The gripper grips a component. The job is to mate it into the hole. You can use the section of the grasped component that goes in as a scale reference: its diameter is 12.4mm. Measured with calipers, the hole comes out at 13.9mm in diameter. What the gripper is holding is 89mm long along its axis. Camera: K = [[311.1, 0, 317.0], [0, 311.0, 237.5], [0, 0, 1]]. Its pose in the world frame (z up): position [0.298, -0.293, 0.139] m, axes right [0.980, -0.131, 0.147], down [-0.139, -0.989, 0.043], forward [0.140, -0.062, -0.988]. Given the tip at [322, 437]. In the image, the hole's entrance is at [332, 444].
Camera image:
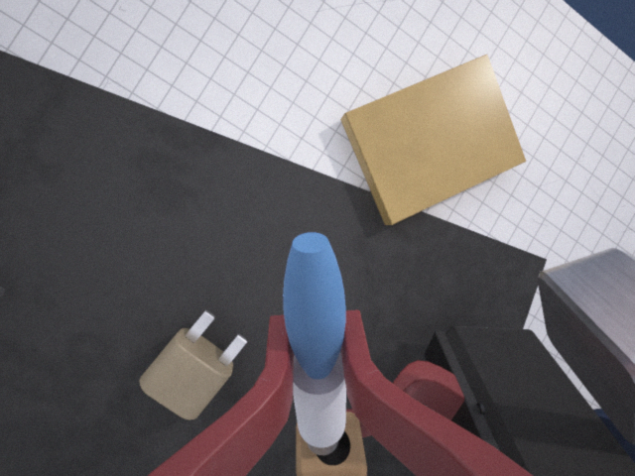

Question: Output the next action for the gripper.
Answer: Move the component 3.6 mm to the right and 0.8 mm nearer to the camera. Then slide it straight in.
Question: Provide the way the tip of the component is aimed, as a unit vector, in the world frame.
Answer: [0.00, -0.86, -0.51]
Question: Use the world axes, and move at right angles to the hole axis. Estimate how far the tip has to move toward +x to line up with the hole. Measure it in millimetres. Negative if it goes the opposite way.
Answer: 3.4
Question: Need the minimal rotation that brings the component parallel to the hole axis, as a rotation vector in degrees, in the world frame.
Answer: [0, 0, 0]
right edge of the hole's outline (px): [350, 443]
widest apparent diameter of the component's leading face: 34 px
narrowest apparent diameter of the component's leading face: 31 px
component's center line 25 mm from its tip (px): [320, 401]
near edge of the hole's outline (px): [333, 465]
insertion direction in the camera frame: [0.04, 0.83, 0.55]
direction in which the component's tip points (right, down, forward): [0.04, 0.83, 0.55]
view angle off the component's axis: 24°
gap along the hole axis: 4.1 mm
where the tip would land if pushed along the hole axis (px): [322, 442]
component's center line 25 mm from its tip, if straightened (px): [320, 401]
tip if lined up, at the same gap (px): [332, 439]
